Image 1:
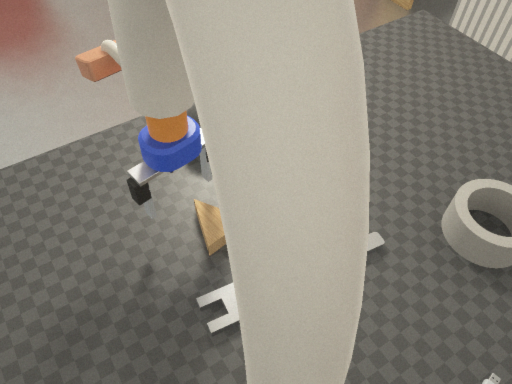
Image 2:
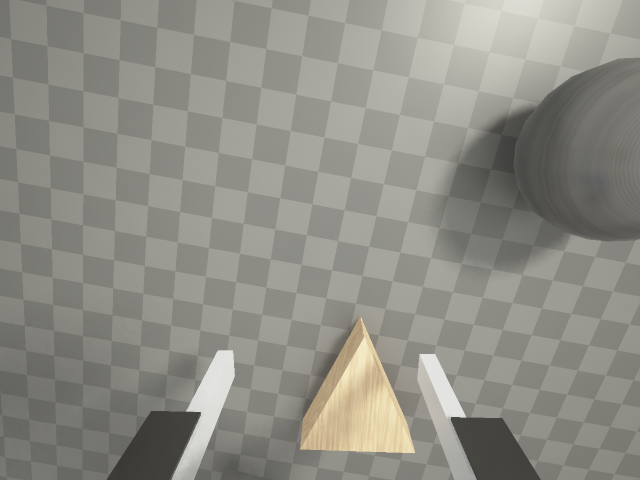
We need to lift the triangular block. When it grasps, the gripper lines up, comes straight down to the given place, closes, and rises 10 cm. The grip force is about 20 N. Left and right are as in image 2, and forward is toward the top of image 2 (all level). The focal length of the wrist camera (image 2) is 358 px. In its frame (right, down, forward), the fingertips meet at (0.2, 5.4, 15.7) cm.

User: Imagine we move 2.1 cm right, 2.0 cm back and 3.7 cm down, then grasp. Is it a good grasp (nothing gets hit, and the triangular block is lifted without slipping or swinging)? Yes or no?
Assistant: Yes
